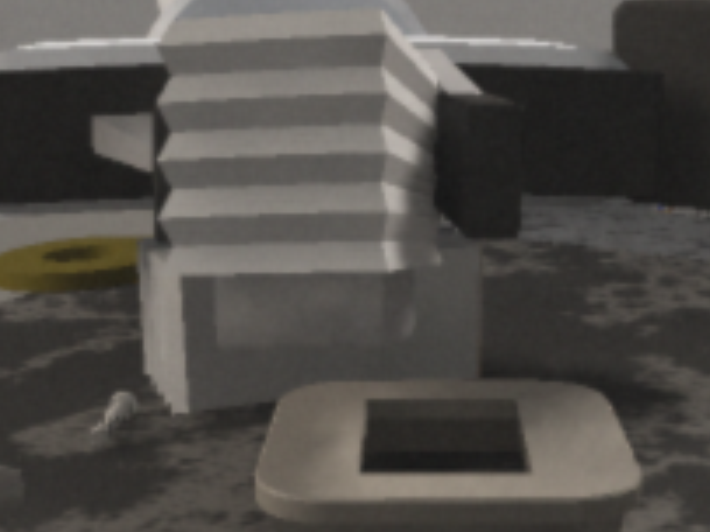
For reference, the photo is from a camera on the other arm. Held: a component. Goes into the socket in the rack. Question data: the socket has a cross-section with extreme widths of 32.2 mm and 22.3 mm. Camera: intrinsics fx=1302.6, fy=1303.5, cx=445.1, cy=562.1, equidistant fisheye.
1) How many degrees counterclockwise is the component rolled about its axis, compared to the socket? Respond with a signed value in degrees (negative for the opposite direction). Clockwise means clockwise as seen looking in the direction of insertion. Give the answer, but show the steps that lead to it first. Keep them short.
Across its bottom, its midline runs from (251, 344) to (396, 343)
Matched to the socket, that would run from (249, 345) to (397, 342)
So it's rolled about 7° clockwise
=> -7
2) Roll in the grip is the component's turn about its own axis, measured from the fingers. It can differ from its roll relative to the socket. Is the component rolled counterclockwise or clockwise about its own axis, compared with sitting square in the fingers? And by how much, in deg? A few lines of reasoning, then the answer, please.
Across its bottom, its midline runs from (251, 344) to (396, 343)
Square in the fingers, that would run from (248, 346) to (396, 341)
So it's rolled about 16° clockwise
=> Clockwise, 16 degrees
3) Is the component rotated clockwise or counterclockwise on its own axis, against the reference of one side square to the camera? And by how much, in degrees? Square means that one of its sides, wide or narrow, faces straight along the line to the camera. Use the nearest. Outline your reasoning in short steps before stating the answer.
Across its bottom, its midline runs from (251, 344) to (396, 343)
Square to the camera, that would run from (248, 345) to (397, 342)
So it's rolled about 11° clockwise
=> Clockwise, 11 degrees
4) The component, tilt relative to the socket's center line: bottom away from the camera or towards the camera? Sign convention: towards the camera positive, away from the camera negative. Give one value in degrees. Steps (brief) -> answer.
If it were straight, the component would be seen about 75° from end-on
It's seen about 86° from end-on
Its top leans 86 - 75 = 11° away from the camera, so its bottom points towards the camera
=> +11
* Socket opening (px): (442, 432)
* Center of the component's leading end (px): (323, 343)
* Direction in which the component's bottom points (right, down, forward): [0.01, 0.97, 0.24]
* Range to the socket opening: 17.9 cm
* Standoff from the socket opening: 13.0 mm
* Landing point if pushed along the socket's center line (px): (325, 435)
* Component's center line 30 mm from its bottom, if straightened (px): (318, 119)
